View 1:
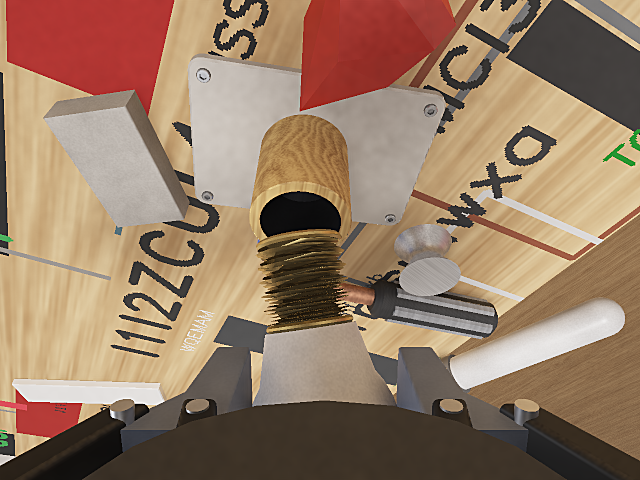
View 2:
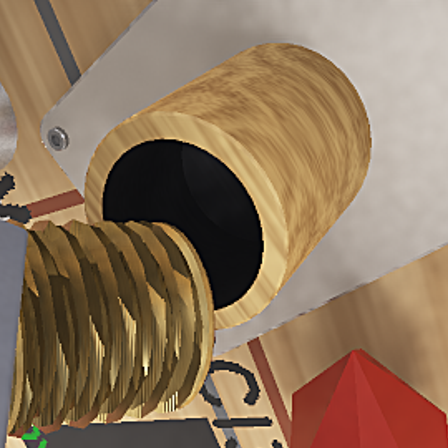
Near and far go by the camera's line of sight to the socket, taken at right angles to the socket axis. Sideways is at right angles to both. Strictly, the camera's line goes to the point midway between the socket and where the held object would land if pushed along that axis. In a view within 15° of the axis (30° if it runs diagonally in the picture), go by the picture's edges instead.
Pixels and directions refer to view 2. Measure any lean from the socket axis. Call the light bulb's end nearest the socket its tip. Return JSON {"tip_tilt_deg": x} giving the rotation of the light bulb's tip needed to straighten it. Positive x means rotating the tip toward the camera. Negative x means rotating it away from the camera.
{"tip_tilt_deg": -11}

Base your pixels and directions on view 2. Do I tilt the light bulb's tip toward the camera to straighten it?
No.

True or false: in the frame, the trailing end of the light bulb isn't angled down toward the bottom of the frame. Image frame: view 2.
True

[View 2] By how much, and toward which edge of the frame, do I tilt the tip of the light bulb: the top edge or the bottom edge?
33° toward the top edge

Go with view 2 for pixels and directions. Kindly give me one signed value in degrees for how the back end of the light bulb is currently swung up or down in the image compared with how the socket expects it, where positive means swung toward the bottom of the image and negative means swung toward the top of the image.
-33°

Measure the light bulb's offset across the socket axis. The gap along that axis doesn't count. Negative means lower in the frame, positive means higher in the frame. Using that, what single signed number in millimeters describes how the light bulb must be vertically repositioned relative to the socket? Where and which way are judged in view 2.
+7.4 mm

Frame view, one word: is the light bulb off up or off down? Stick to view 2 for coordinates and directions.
down
